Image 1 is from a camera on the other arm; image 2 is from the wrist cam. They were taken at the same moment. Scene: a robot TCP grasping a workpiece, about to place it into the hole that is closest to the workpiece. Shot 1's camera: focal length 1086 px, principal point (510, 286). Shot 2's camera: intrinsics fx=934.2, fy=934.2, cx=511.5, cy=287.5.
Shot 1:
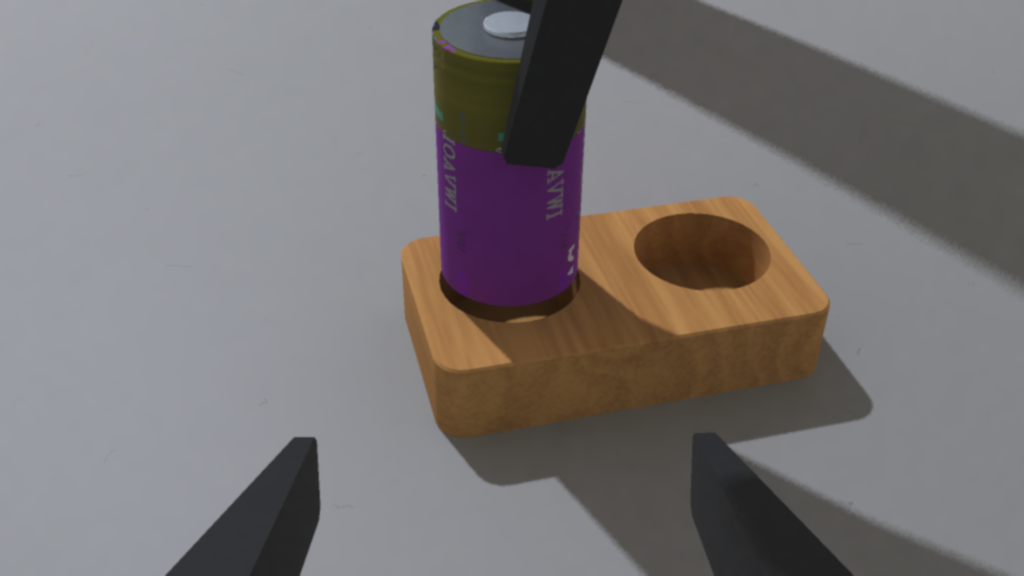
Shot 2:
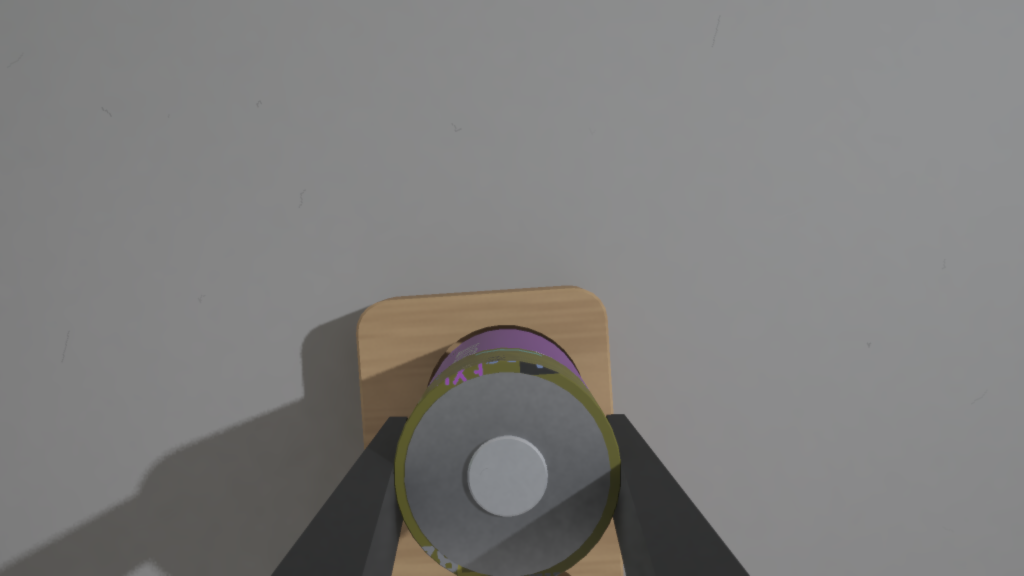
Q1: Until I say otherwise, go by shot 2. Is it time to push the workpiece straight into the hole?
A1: Yes. It's lined up and straight, so slide it straight in.
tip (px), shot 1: (509, 265)
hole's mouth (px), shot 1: (509, 278)
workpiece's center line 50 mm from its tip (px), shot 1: (510, 76)
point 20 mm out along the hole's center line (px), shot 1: (510, 209)
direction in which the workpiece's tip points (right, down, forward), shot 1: [-0.01, 0.80, 0.60]
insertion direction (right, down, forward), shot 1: [-0.01, 0.80, 0.60]
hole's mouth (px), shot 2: (505, 405)
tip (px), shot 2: (507, 407)
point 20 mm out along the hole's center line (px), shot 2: (505, 421)
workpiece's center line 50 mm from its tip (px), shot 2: (507, 458)
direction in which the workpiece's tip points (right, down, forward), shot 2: [-0.01, -0.03, 1.00]
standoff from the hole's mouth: 3.7 mm
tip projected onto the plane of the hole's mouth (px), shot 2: (507, 404)
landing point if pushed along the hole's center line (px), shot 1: (509, 277)

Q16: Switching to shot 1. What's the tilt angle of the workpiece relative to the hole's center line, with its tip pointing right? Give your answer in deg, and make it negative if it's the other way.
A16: 0

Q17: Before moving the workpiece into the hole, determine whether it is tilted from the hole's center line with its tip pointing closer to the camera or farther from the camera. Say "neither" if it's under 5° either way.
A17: neither
